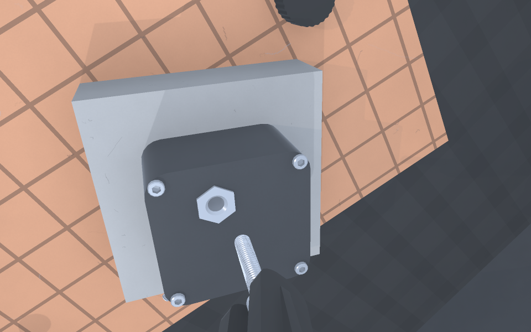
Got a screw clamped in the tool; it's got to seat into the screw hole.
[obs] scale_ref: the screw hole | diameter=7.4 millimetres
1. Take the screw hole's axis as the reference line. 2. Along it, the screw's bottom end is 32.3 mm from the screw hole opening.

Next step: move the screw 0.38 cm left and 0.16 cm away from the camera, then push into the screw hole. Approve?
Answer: Not yet. Swing the screw's back end 3° right and 4° away from the camera, pivoting on its tip. Then make that move, and push it straight in.
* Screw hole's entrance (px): (216, 205)
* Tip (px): (242, 241)
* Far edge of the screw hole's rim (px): (219, 212)
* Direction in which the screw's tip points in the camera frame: [-0.23, -0.37, 0.90]
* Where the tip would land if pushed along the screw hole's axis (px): (223, 199)
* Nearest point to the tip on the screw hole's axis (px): (234, 248)
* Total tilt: 5°
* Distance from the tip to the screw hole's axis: 0.41 cm
